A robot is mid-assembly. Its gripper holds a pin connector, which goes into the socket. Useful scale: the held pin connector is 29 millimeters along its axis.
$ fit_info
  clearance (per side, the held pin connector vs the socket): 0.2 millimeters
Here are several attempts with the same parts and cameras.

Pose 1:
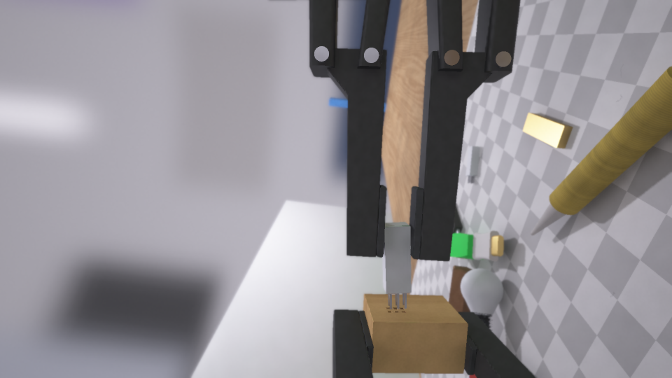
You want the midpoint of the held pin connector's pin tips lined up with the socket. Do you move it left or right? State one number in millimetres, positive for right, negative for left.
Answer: 0
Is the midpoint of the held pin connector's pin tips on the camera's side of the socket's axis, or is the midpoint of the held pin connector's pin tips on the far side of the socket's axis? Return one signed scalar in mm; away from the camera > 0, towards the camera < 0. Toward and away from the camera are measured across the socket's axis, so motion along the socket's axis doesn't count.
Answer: -2
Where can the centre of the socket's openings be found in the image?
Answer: (395, 309)
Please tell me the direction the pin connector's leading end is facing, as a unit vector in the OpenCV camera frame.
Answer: [0.04, 0.99, 0.11]

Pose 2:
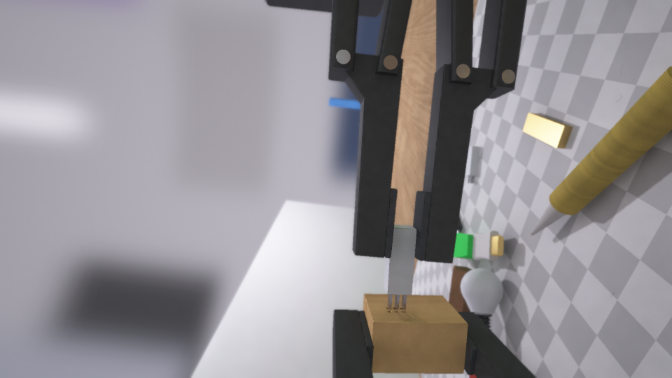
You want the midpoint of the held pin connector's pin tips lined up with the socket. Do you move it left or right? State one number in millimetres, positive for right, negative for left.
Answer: 0
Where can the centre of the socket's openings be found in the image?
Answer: (395, 309)
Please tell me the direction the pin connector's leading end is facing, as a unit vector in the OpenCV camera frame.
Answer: [-0.05, 0.99, 0.10]

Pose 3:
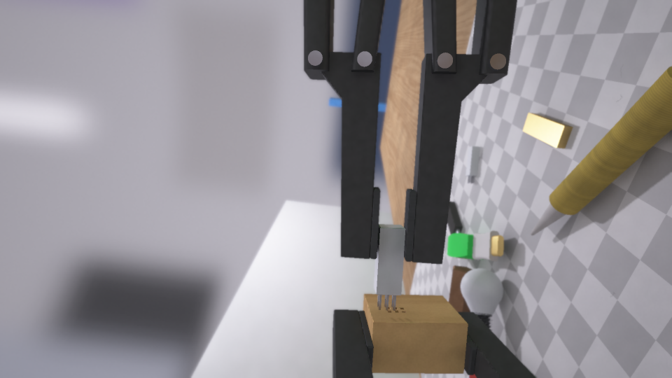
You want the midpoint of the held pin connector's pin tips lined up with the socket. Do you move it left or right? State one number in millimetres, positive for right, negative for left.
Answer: 3
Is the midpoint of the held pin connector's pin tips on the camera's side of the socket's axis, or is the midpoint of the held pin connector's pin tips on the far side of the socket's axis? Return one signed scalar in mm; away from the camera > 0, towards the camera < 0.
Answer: -2
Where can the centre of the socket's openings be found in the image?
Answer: (395, 309)
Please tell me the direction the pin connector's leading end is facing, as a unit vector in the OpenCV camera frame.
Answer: [-0.05, 0.99, 0.10]

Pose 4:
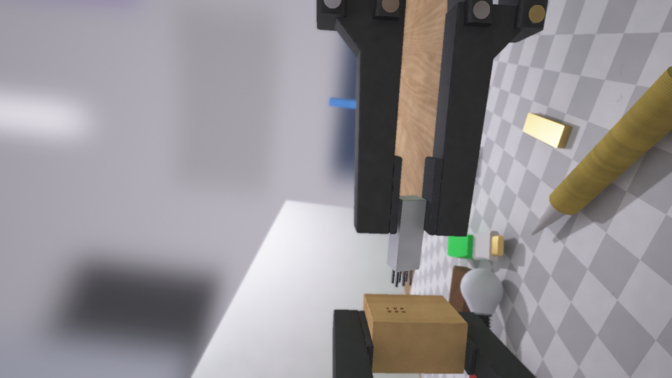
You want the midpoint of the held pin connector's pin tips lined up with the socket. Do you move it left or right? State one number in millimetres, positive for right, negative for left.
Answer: -1
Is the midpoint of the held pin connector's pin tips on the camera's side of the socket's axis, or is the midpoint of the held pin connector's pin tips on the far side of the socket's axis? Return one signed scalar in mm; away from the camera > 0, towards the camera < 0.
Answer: -7
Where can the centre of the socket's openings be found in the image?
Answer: (395, 309)
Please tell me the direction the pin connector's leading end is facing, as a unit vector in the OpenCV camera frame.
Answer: [-0.05, 0.98, 0.21]

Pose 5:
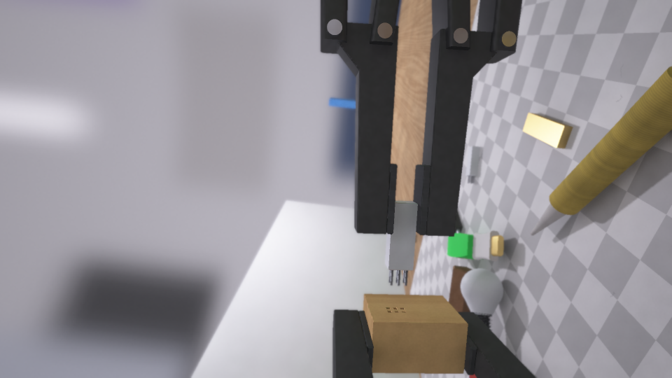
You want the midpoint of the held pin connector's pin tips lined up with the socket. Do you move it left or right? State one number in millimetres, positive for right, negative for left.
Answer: 0
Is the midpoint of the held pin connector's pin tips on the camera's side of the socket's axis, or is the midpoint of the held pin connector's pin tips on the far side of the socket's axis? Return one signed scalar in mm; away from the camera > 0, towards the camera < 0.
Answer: 0
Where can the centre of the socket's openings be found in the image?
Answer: (395, 309)
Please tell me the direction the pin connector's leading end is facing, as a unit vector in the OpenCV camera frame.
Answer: [-0.05, 0.99, 0.10]

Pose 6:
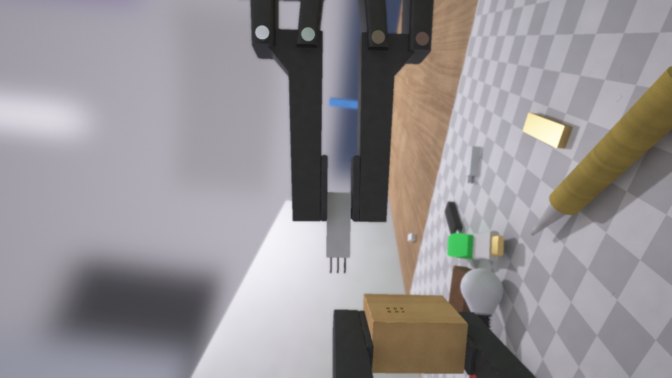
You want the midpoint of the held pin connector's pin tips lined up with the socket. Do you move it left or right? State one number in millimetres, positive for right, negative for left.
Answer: 22
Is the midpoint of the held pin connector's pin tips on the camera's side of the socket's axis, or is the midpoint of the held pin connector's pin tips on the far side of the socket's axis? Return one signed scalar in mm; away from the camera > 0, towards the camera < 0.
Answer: 2
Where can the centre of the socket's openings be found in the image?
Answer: (395, 309)
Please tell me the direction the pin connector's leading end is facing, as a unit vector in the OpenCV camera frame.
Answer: [-0.01, 1.00, 0.02]

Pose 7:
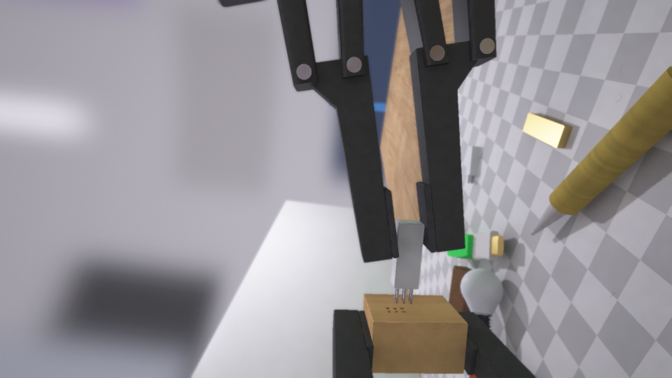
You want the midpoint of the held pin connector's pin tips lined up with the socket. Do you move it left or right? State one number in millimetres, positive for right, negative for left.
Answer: -2
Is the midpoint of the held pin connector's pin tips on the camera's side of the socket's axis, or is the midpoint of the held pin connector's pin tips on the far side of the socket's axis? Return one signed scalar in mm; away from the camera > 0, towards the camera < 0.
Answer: 2
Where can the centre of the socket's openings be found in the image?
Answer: (395, 309)
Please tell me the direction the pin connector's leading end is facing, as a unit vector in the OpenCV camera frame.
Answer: [-0.06, 0.99, 0.12]

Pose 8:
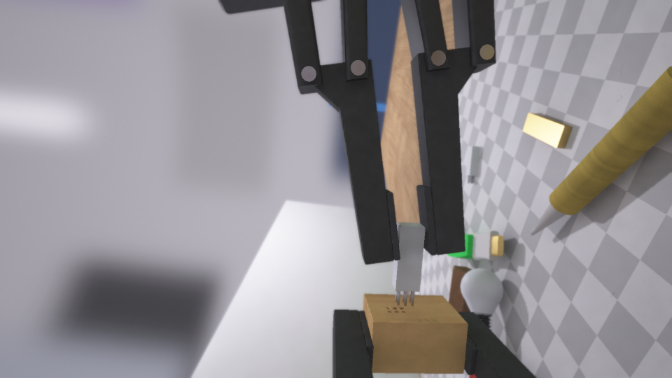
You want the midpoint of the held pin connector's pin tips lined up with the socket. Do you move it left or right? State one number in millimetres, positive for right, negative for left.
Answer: -3
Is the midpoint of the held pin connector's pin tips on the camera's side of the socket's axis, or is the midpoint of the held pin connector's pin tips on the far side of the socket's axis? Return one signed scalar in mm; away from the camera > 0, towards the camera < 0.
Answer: 3
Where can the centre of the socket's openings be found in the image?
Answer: (395, 309)
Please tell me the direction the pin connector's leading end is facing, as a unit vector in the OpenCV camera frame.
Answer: [-0.05, 0.99, 0.14]
